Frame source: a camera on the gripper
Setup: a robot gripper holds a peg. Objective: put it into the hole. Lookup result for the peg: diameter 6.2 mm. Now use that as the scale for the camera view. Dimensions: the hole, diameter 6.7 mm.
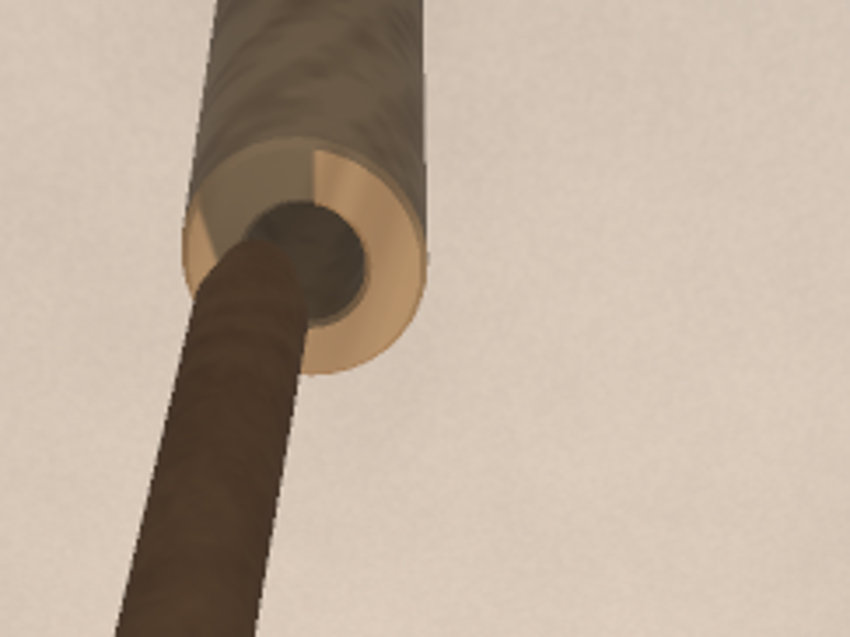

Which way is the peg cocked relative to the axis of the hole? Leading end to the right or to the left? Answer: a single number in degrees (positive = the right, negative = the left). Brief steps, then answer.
Leading end at [259, 276]
20 mm back along its center line: [213, 500]
If it were straight, that would be at [240, 478]
The difference has a component of 25.7 px to the left
At about 20.91 px/mm, that's 25.7 / 20.91 = 1.2 mm
Its back end leans asin(1.2 / 20) = 3° that way, so its leading end points to the right
Answer: 3
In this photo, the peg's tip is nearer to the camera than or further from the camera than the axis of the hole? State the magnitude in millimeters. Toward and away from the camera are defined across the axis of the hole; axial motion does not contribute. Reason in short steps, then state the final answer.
Leading end at [259, 276], hole at [304, 265]
Gap along the axis ≈ 0.3 mm
Pushed straight in, it lands at [259, 273]
Its miss has a component of 14.4 px further from the camera
Scale that way ≈ 17.5 px/mm
Offset = 14.4 / 17.5 = 0.8 mm
Answer: Further, 0.8 mm
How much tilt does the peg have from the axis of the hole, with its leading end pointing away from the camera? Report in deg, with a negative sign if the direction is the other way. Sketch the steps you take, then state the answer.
Leading end at [259, 276]
20 mm back along its center line: [213, 500]
If it were straight, that would be at [240, 478]
The difference has a component of 25.5 px further from the camera
At about 18.07 px/mm, that's 25.5 / 18.07 = 1.4 mm
Its back end leans asin(1.4 / 20) = 4° that way, so its leading end points nearer to the camera
Answer: -4
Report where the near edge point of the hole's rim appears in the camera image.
[309, 205]
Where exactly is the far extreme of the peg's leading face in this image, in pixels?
[256, 311]
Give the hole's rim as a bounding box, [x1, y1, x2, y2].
[243, 204, 365, 322]
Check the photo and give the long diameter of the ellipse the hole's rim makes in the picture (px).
125 px
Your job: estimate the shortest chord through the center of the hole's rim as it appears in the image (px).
115 px
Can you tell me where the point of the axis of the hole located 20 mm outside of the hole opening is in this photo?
[292, 466]
